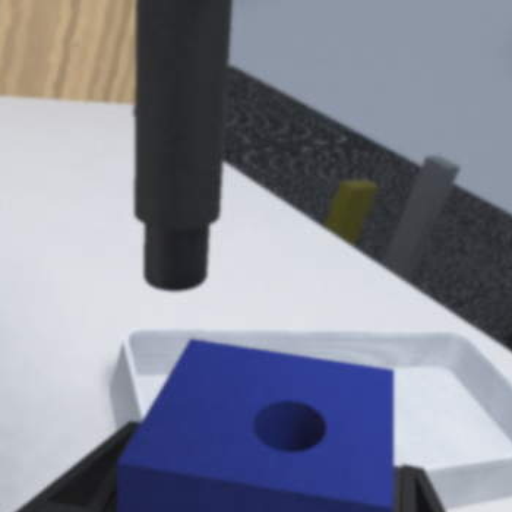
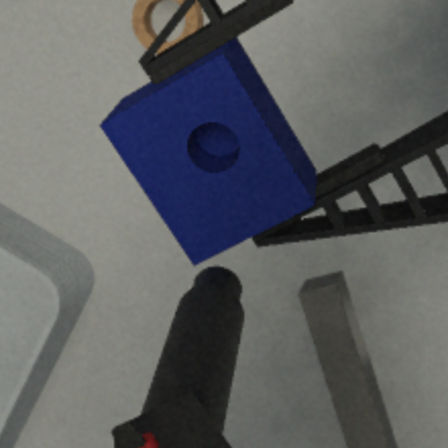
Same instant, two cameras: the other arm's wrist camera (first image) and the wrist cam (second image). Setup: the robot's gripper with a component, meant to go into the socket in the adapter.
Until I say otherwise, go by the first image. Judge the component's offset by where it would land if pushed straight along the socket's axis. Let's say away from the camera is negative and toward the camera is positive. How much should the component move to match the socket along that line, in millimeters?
+10.7 mm
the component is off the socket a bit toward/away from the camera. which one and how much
away, 10.7 mm
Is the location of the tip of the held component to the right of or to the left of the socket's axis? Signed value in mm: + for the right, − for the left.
-14.3
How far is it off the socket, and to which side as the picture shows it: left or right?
14.3 mm to the left
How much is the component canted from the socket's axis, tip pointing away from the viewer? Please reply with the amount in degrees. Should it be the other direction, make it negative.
0
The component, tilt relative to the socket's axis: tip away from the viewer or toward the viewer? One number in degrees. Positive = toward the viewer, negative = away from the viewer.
0
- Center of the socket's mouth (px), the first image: [289, 425]
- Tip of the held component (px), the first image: [175, 277]
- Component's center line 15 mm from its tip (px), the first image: [179, 157]
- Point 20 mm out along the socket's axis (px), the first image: [307, 267]
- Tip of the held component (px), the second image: [217, 287]
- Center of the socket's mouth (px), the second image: [213, 147]
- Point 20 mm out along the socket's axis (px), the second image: [193, 196]
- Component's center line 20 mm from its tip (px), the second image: [198, 360]
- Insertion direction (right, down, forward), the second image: [0.09, -0.38, 0.92]
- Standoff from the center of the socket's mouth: 12.5 mm
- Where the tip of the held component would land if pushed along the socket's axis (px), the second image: [227, 250]
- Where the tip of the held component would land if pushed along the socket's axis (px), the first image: [172, 365]
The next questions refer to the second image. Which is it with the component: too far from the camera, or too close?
Too far from the camera, 16.4 mm.
